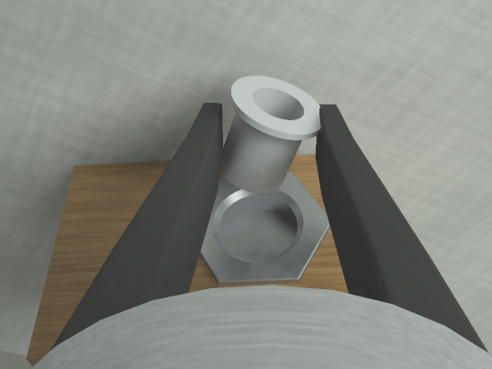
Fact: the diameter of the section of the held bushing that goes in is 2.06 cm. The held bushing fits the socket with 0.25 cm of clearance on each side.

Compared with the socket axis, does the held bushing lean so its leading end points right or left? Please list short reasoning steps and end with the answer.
Leading end at (251, 170)
20 mm back along its center line: (272, 117)
If it were straight, that would be at (246, 124)
The difference has a component of 27.4 px right
At about 3.55 px/mm, that's 27.4 / 3.55 = 7.7 mm
Its rear end leans asin(7.7 / 20) = 23° that way, so its leading end points left
Final answer: Left

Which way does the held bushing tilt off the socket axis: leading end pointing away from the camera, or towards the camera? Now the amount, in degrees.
Towards, 11°

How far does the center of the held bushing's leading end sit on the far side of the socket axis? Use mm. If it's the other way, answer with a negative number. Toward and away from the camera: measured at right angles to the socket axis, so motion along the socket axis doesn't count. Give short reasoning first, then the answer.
Leading end at (251, 170), socket at (257, 222)
Gap along the axis ≈ 21.2 mm
Pushed straight in, it lands at (255, 211)
Its miss has a component of 11.2 px away from the camera
Scale that way ≈ 2.51 px/mm
Offset = 11.2 / 2.51 = 4.5 mm
Final answer: 4.5

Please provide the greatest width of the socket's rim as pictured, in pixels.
79 px

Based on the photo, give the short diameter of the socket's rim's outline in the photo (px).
65 px

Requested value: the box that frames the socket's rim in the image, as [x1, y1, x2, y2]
[218, 191, 297, 256]

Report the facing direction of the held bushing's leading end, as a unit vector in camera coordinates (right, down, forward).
[-0.31, 0.77, 0.55]

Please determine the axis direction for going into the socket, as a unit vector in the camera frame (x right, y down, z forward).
[0.06, 0.67, 0.74]

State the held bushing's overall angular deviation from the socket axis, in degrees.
25°
